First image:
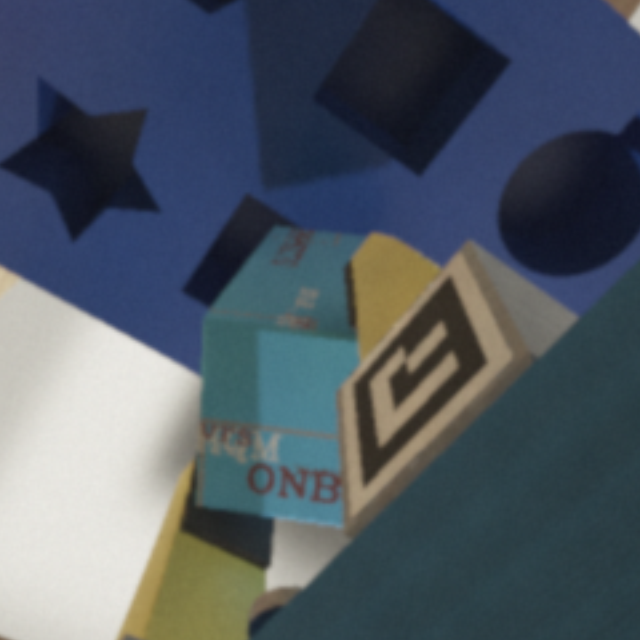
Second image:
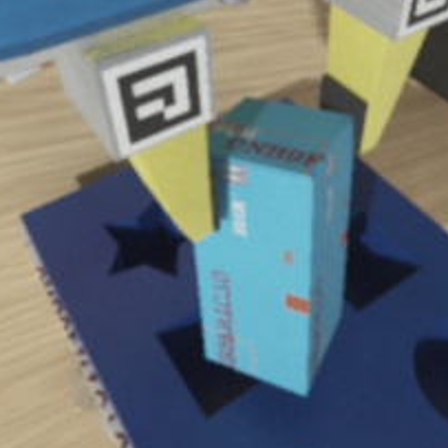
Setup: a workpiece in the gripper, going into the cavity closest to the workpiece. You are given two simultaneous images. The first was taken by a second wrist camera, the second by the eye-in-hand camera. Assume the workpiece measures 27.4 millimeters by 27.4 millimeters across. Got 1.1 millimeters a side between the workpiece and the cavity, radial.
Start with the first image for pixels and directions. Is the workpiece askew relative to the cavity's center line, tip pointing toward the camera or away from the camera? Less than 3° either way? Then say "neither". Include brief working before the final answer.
If it were straight, the workpiece would be seen about 27° from end-on
It's seen about 16° from end-on
Its back end leans 27 - 16 = 11° toward the camera, so its tip points away from the camera
Final answer: away
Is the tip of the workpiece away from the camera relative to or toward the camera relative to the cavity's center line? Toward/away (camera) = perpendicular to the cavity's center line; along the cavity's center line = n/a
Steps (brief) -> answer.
The first image: tip at [332, 295], cavity at [266, 277]
The second image: tip at [276, 337], cavity at [223, 345]
Let g be the gap along the axis, d the offset away from the first image's camera, and s the offset to the right in the first image
s ≈ 15.1 mm
In the first image it looks 2.0 mm out along the axis: 0.43 g + 0.9 d - 0.1 s = 2.0
In the second image it looks 0.6 mm out along the axis: 0.46 g - 0.78 d - 0.43 s = 0.6
Solving: g = 12.2 mm, d = -1.9 mm
Final answer: toward
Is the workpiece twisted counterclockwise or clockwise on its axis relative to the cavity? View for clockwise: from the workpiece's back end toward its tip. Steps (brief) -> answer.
Across its tip, its midline runs from [273, 288] to [392, 302]
Matched to the cavity, that would run from [284, 260] to [380, 329]
So it's rolled about 30° counterclockwise
Final answer: counterclockwise
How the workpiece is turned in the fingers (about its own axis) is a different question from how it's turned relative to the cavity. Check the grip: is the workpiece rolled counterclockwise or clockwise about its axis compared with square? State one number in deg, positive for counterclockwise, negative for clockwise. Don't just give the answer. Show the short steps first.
Across its tip, its midline runs from [273, 288] to [392, 302]
Square in the fingers, that would run from [284, 259] to [380, 330]
So it's rolled about 31° counterclockwise
Final answer: +31
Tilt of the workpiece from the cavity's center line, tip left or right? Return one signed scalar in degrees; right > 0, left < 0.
+6
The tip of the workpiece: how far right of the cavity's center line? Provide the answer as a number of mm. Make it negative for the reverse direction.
+15.1
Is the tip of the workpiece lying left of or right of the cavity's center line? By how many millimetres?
right, 15.1 mm
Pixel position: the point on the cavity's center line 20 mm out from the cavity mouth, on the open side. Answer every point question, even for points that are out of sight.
[261, 318]
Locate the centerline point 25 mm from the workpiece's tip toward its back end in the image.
[324, 333]
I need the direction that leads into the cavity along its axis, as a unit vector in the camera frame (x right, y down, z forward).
[0.00, -0.50, 0.87]
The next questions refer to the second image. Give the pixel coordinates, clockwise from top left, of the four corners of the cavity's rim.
[154, 333], [238, 283], [295, 357], [206, 419]
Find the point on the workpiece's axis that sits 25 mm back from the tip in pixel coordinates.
[275, 267]
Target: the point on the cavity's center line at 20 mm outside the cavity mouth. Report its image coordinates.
[221, 308]
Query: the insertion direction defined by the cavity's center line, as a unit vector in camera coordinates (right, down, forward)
[0.00, 0.74, 0.68]
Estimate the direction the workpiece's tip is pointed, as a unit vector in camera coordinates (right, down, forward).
[0.02, 0.86, 0.50]
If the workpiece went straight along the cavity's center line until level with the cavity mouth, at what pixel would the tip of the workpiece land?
[275, 358]
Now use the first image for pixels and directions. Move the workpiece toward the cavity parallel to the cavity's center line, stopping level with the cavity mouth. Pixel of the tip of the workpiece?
[331, 271]
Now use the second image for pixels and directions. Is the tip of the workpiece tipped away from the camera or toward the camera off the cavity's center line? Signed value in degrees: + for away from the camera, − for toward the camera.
-12
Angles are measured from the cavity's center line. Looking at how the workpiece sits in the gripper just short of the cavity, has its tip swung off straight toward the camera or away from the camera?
Its tip has swung 12° toward the camera.
